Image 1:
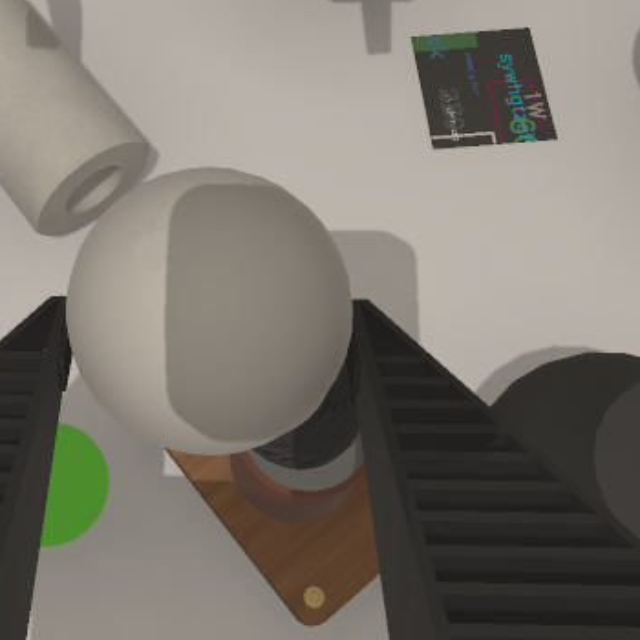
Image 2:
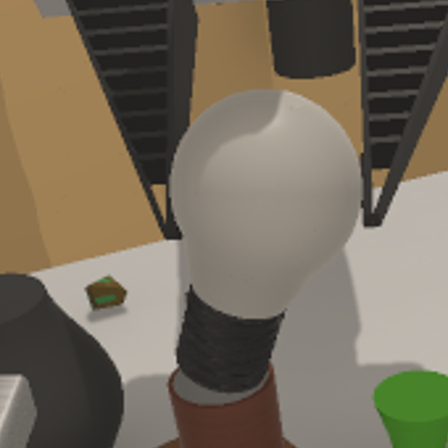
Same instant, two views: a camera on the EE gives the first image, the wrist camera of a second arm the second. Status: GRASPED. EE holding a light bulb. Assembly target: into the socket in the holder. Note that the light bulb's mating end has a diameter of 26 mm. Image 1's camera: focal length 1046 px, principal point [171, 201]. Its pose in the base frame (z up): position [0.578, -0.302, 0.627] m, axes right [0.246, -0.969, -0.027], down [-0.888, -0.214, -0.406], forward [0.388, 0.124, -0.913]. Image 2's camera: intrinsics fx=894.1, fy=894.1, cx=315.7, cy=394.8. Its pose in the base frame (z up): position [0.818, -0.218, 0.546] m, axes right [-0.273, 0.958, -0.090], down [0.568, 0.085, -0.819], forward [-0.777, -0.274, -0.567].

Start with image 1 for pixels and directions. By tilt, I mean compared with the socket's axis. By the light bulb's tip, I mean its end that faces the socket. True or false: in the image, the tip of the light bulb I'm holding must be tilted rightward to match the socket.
False
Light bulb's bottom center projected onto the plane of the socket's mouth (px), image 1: [301, 414]
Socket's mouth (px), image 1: [306, 423]
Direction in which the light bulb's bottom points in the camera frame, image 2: [-0.27, 0.74, 0.62]
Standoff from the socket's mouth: 5.3 mm
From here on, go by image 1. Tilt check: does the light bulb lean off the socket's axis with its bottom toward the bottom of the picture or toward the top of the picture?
Down
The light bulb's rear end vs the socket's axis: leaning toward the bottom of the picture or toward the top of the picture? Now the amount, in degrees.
5° up
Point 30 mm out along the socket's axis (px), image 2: [203, 281]
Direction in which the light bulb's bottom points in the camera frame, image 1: [0.38, 0.45, 0.81]
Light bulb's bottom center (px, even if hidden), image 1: [303, 408]
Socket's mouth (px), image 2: [221, 376]
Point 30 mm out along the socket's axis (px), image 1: [321, 388]
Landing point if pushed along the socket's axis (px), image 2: [223, 380]
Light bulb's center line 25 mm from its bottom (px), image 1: [265, 368]
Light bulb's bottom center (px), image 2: [220, 364]
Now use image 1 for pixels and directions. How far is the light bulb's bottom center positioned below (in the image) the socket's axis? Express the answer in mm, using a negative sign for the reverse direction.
-1.9
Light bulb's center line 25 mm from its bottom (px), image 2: [240, 290]
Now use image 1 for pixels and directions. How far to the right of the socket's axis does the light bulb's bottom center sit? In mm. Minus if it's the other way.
-1.0
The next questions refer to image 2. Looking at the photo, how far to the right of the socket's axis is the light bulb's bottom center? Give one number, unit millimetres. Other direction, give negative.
0.5
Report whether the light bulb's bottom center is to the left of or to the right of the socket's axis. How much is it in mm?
0.5 mm right
